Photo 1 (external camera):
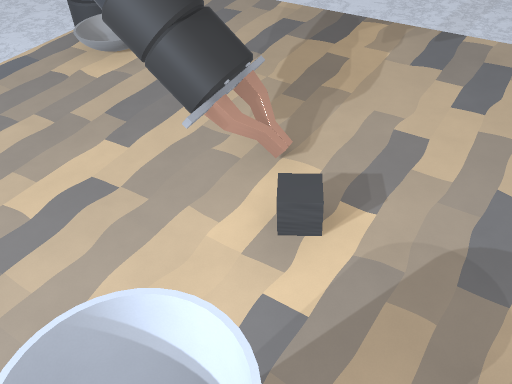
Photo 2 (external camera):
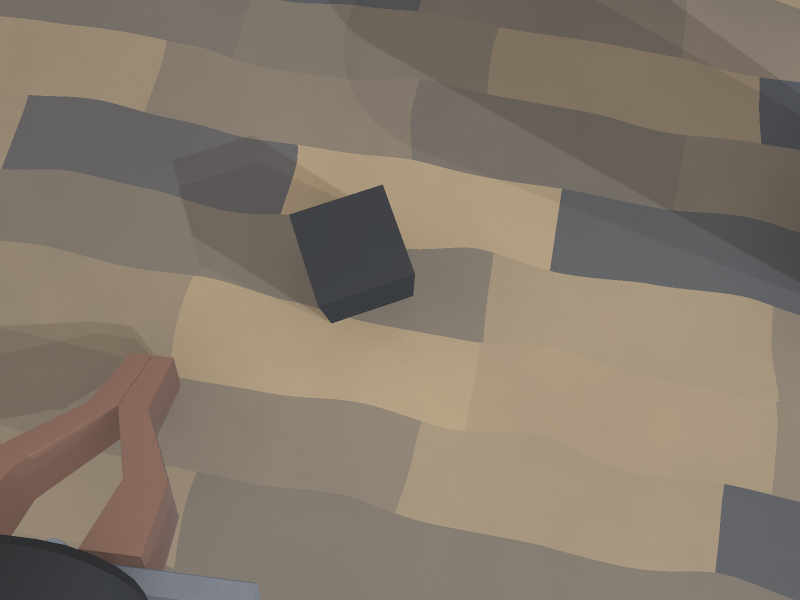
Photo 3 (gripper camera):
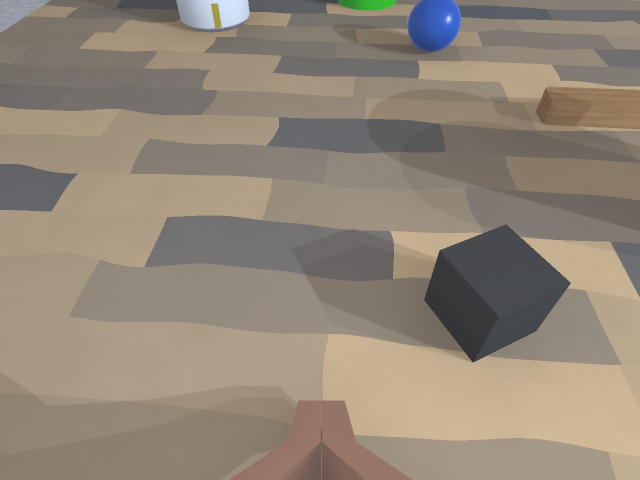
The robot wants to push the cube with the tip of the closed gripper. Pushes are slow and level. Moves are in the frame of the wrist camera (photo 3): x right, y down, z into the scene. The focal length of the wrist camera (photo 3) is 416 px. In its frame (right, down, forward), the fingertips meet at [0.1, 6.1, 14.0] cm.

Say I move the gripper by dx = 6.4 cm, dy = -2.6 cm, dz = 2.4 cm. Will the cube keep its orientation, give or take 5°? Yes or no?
No

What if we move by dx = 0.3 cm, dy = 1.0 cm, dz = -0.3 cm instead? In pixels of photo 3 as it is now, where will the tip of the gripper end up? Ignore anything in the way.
[331, 455]

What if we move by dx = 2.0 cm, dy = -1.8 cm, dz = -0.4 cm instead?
[382, 372]

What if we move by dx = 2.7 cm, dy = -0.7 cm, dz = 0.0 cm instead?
[402, 399]
